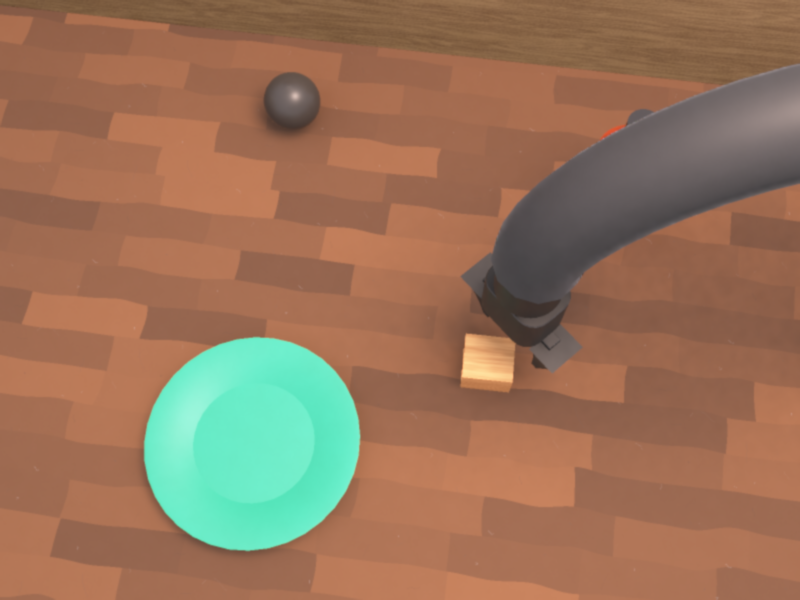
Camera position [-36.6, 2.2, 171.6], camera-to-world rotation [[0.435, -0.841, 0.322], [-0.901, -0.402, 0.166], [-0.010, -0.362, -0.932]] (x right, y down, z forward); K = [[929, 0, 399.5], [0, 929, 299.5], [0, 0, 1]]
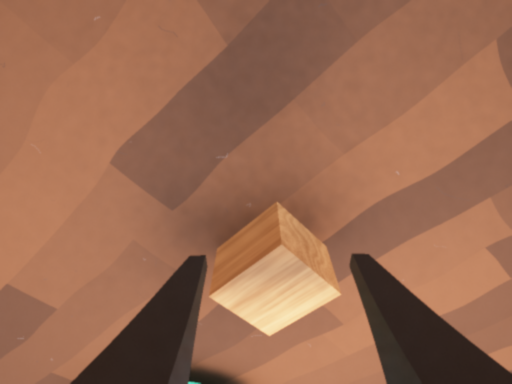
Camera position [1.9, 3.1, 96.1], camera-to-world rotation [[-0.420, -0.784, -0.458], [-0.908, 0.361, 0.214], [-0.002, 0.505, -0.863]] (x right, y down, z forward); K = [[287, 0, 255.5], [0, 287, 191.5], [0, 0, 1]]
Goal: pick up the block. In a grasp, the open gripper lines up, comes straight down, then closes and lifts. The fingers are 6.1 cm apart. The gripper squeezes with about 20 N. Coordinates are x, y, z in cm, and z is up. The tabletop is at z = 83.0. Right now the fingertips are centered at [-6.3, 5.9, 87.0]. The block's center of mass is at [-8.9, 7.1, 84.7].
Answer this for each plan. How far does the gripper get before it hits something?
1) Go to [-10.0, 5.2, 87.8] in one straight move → All the way
